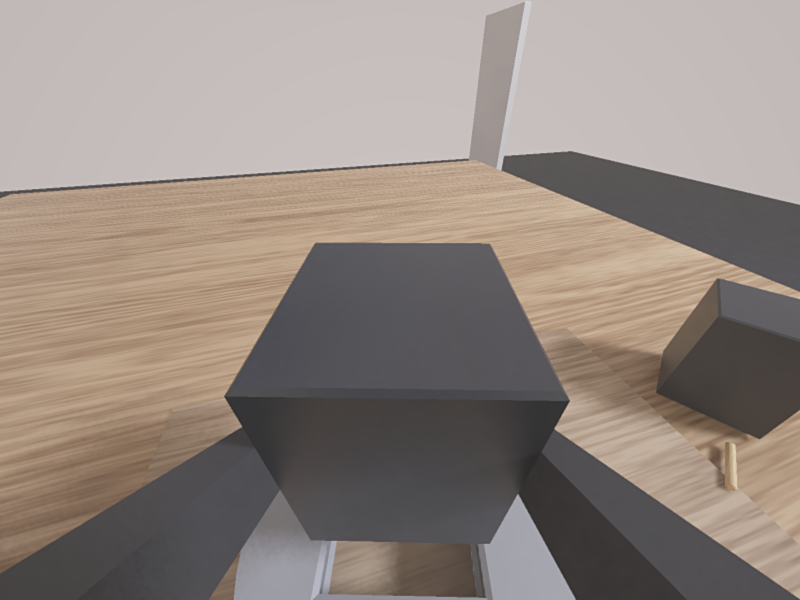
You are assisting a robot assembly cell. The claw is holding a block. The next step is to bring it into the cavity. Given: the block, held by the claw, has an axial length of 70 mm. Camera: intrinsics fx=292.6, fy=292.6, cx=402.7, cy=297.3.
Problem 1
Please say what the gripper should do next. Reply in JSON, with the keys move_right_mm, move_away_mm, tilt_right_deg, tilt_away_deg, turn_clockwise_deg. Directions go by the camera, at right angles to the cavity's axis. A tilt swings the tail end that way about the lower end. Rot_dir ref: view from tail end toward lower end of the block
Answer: {"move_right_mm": 0.4, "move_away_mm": -2.0, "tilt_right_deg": 0, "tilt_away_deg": 0, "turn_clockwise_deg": 0}
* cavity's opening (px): (403,498)
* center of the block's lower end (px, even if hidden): (401,452)
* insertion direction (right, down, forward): [0.00, 0.81, 0.59]
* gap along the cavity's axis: 35 mm
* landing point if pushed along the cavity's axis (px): (402,493)
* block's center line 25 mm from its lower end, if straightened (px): (401,412)
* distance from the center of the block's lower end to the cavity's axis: 2 mm
